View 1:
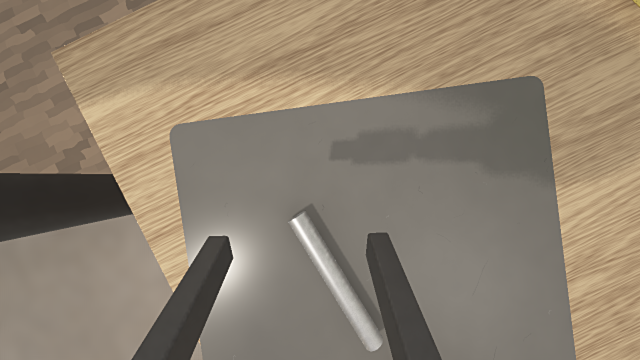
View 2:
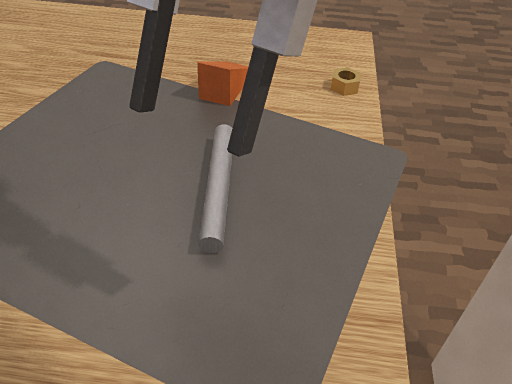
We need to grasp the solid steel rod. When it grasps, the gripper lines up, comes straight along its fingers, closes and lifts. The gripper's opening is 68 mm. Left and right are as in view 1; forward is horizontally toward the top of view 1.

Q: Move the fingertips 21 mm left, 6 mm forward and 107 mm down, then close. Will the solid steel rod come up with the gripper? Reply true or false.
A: false
